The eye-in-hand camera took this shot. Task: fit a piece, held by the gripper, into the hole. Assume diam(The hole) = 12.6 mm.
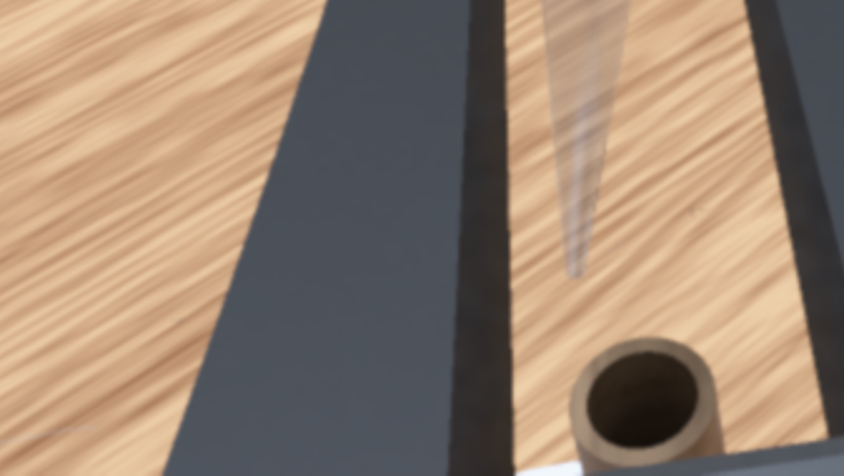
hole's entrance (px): (642, 398)
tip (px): (574, 271)
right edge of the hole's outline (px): (697, 384)
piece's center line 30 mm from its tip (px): (583, 66)
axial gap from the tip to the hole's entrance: 5.1 mm
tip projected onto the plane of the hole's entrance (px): (581, 300)

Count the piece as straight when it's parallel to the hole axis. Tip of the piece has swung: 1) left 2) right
1

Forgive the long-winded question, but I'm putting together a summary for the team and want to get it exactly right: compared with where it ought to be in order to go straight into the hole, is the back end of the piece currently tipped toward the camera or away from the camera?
Away

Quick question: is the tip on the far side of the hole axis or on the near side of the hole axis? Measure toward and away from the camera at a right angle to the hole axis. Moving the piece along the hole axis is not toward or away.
far side

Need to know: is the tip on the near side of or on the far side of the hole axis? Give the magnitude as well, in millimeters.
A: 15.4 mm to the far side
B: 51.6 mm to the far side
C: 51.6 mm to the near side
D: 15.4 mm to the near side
A
